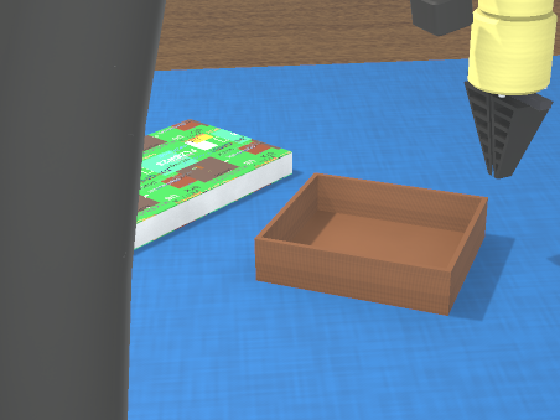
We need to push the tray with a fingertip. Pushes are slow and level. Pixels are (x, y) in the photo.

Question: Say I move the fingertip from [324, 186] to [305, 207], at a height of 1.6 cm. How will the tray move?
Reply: It slides, and turns counterclockwise by about 20° (seen from above).
